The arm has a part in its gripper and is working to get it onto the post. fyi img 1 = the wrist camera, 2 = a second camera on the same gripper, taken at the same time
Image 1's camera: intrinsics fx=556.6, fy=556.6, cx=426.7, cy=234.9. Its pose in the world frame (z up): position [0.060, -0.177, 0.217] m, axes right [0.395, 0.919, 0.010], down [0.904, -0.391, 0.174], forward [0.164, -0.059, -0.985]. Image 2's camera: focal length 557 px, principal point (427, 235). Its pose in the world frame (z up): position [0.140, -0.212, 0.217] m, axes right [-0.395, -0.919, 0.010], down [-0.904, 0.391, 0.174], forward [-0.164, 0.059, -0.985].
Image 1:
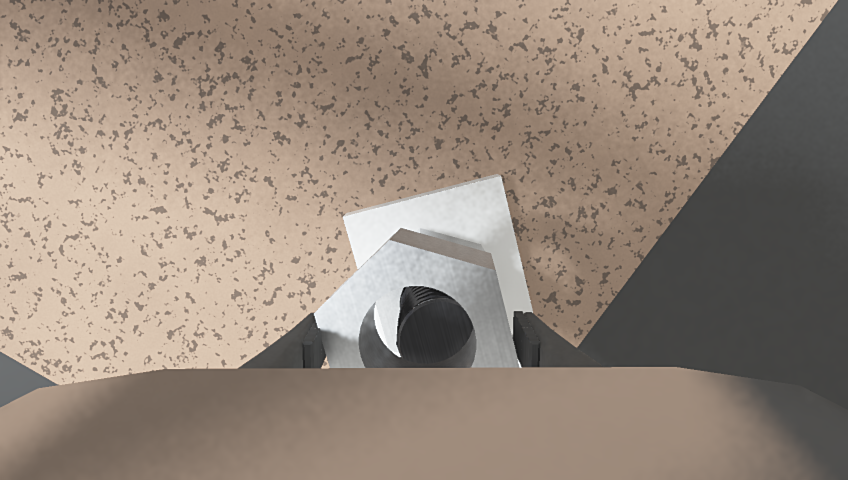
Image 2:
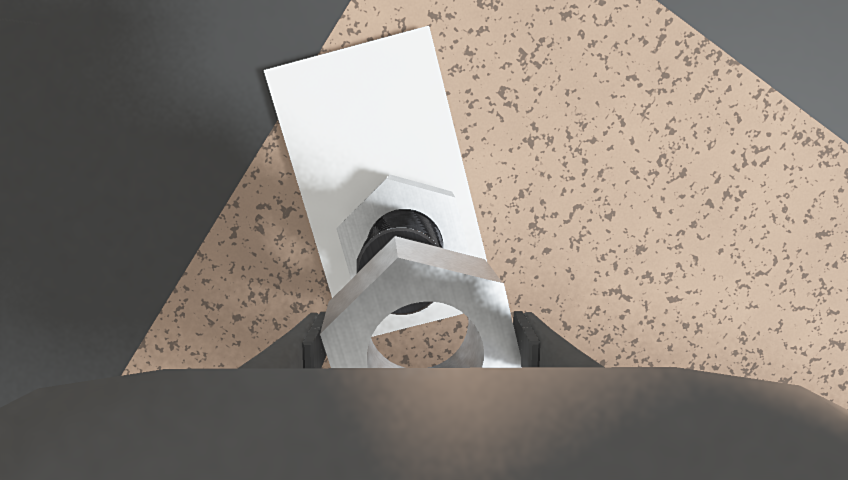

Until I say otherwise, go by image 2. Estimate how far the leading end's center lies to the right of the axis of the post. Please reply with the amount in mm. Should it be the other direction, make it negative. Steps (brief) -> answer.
Leading end at (418, 322), post at (401, 272)
Gap along the axis ≈ 8.9 mm
Pushed straight on, it lands at (418, 310)
Its miss has a component of 20.4 px right
Scale that way ≈ 3.9 px/mm
Offset = 20.4 / 3.9 = 5.2 mm
=> 5.2

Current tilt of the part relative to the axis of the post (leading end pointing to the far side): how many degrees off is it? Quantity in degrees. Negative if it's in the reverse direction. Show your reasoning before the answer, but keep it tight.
If it were straight, the part would be seen about 19° from end-on
It's seen about 21° from end-on
Its back end leans 21 - 19 = 2° to the far side, so its leading end points to the near side
=> -2

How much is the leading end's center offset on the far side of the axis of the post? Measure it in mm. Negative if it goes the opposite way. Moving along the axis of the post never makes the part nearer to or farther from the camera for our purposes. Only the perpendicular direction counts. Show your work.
Image 2: leading end at (418, 322), post at (401, 272)
Image 1: leading end at (424, 315), post at (441, 342)
Let g be the gap along the axis, d the offset away from image 2's camera, and s the offset to the right in image 2
s ≈ 5.2 mm
In image 2 it looks 11.2 mm out along the axis: 0.24 g + 0.97 d - 0.07 s = 11.2
In image 1 it looks -6.6 mm out along the axis: 0.36 g - 0.92 d - 0.16 s = -6.6
Solving: g = 8.8 mm, d = 9.7 mm
=> 9.7

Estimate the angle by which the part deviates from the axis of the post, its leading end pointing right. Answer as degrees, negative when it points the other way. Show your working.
Leading end at (418, 322)
20 mm back along its center line: (425, 356)
If it were straight, that would be at (418, 353)
The difference has a component of 7.6 px right
At about 4.82 px/mm, that's 7.6 / 4.82 = 1.6 mm
Its back end leans asin(1.6 / 20) = 5° that way, so its leading end points left
=> -5
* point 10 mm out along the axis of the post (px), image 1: (442, 356)
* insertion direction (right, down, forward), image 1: [-0.01, -0.17, 0.98]
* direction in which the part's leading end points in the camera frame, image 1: [0.07, -0.14, 0.99]
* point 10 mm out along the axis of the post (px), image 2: (399, 282)
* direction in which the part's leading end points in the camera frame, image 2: [-0.09, -0.21, 0.97]
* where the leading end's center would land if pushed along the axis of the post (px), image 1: (424, 304)
